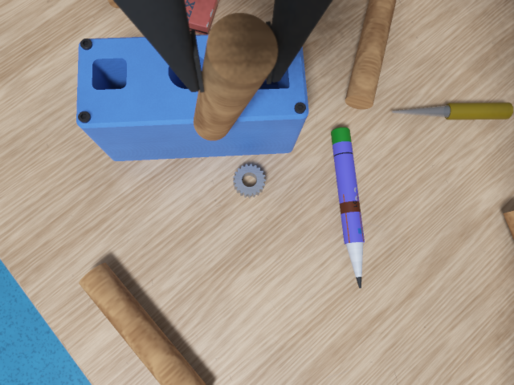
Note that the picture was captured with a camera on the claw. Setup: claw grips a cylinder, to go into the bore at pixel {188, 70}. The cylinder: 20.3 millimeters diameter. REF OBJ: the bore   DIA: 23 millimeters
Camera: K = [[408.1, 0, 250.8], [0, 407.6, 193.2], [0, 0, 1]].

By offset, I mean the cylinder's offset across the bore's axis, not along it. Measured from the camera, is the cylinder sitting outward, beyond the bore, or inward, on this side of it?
Inward
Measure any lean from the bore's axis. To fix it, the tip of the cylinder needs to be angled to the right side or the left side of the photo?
It needs to be angled to the right side.
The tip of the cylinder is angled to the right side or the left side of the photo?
It is angled to the left side.
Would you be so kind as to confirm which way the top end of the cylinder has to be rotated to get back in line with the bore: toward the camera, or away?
Away
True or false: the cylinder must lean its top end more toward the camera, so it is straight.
False
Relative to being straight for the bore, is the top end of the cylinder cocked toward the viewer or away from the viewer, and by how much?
Toward the viewer, 12°
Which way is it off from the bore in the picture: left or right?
Right
